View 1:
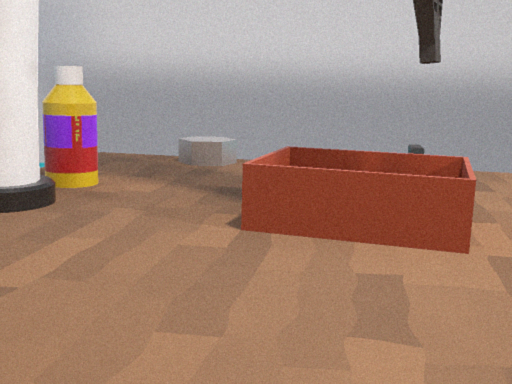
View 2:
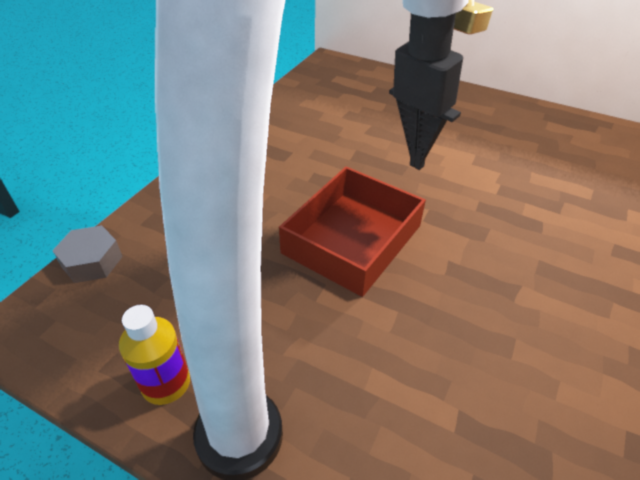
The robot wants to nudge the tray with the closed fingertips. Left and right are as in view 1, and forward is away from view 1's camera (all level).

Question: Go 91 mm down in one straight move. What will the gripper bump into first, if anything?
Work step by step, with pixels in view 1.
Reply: Path of the gripper's tip: (430, 62) to (419, 193)
Height above the table: 130 mm to 39 mm
After 78 mm, a finger hits the tray at (411, 175).
Answer: The tray
